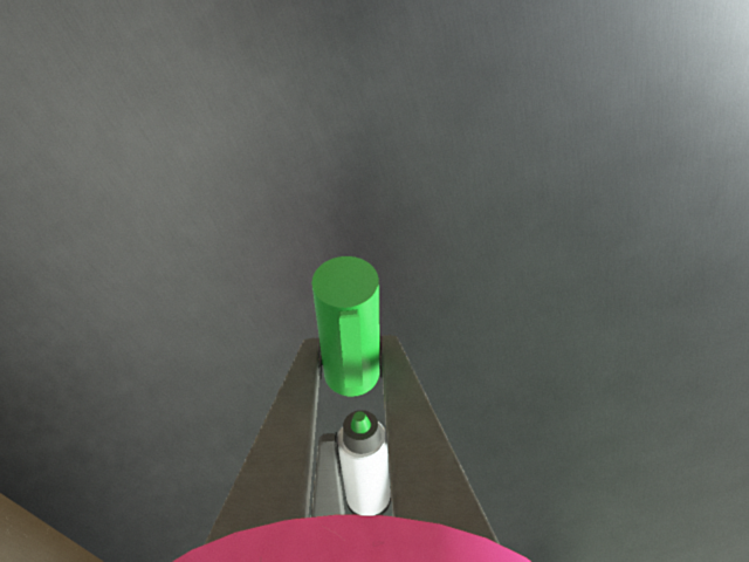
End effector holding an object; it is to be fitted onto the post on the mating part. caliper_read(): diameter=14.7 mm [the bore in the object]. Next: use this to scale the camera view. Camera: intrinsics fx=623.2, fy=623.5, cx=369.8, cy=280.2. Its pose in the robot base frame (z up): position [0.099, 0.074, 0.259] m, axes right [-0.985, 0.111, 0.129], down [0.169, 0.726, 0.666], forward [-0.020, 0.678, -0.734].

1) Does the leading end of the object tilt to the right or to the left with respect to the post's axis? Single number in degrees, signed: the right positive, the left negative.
-1

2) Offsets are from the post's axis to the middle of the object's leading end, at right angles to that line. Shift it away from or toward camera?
Toward

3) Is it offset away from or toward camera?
Away

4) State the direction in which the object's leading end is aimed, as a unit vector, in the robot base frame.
[0.08, 0.99, -0.14]

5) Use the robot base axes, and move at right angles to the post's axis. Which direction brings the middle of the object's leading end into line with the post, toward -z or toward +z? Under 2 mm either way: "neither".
+z

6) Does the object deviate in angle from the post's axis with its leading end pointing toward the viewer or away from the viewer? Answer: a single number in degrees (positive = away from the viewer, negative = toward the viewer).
7

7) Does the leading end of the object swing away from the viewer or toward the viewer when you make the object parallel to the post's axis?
Toward

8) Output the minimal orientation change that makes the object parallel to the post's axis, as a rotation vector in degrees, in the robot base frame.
[7, 0, 1]

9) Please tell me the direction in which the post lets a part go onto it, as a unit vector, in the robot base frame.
[0.06, 1.00, -0.01]
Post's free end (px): [359, 416]
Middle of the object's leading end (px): [351, 372]
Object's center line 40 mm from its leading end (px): [346, 297]
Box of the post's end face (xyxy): [353, 411, 365, 421]
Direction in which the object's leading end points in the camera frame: [0.01, 0.64, 0.77]

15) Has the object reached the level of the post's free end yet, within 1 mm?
No
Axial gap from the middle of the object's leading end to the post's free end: 21 mm
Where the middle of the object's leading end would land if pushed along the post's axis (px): [355, 409]
